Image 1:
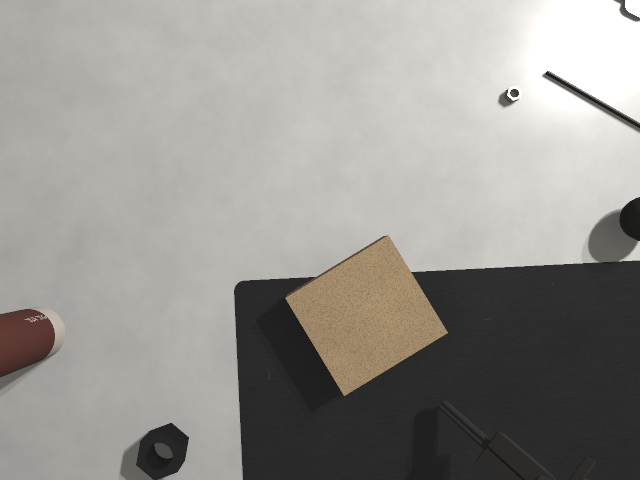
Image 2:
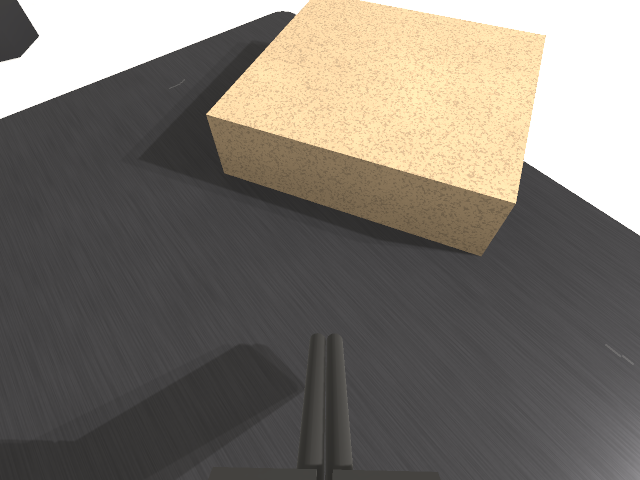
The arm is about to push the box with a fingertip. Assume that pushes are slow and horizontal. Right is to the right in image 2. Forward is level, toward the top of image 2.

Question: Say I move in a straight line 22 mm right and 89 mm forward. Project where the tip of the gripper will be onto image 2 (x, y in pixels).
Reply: (377, 139)

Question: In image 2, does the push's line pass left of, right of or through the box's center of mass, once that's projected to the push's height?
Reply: Through it

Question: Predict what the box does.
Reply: It slides along with almost no turn.

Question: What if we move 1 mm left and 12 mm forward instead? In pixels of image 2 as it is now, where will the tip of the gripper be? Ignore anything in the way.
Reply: (321, 319)

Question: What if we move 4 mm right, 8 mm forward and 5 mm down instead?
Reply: (337, 338)
